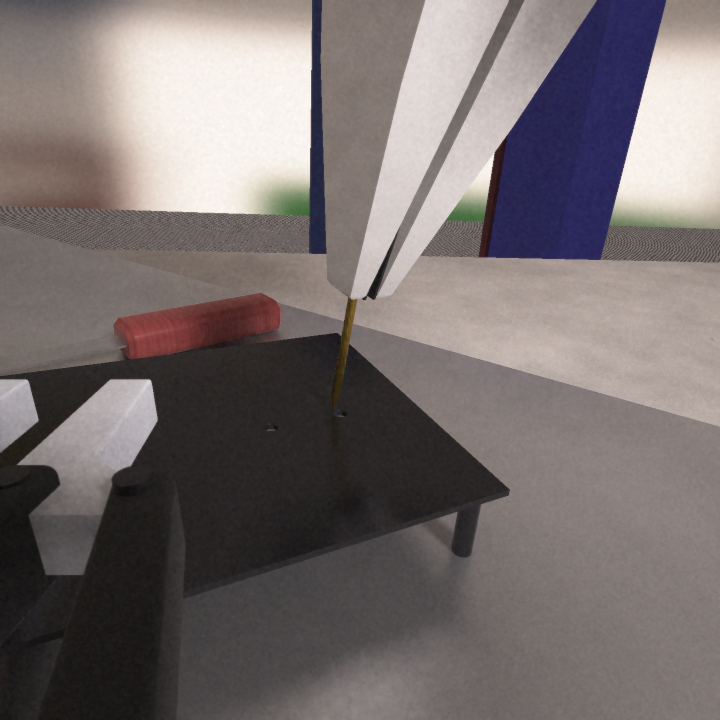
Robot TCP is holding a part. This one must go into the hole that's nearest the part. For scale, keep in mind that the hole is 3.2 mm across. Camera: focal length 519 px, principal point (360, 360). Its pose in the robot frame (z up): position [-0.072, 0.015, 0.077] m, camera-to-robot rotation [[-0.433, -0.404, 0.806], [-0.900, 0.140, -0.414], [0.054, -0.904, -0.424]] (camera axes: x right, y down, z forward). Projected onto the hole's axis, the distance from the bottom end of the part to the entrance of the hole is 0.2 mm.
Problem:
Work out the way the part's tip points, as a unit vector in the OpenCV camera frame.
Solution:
[-0.18, 0.92, 0.35]

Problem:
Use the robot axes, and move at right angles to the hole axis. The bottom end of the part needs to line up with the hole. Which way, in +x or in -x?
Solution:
-x

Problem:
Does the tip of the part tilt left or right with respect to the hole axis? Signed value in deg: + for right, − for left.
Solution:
-7

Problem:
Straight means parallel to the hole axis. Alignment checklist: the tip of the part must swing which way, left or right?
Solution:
right

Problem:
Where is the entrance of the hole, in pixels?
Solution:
(340, 413)

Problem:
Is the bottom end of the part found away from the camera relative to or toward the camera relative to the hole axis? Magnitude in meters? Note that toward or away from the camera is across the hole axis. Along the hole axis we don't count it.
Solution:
Away, 0.0019 m

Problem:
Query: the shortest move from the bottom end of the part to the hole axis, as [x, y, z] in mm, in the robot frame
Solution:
[-2.6, -1.0, 0.0]

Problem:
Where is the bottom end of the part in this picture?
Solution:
(333, 408)

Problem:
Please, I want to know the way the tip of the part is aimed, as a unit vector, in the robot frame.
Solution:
[-0.02, 0.14, -0.99]

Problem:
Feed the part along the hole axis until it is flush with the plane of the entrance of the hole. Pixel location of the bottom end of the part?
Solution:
(333, 409)

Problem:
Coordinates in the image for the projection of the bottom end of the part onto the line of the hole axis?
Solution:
(340, 412)

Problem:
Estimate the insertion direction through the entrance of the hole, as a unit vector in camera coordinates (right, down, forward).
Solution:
[-0.05, 0.90, 0.42]

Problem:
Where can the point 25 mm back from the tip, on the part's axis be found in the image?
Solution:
(348, 321)

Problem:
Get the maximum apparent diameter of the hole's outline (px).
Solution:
12 px

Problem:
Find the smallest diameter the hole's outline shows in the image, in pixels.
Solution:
6 px

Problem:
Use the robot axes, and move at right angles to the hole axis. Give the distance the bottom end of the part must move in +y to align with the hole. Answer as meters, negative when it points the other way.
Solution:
-0.0010

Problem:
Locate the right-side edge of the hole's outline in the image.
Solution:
(346, 413)

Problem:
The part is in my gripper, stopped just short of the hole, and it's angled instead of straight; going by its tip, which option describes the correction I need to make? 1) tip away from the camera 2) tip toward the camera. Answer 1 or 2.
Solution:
1

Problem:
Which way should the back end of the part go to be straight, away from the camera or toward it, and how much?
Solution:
Toward the camera, 4 degrees.

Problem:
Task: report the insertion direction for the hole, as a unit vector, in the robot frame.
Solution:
[0.00, 0.00, -1.00]
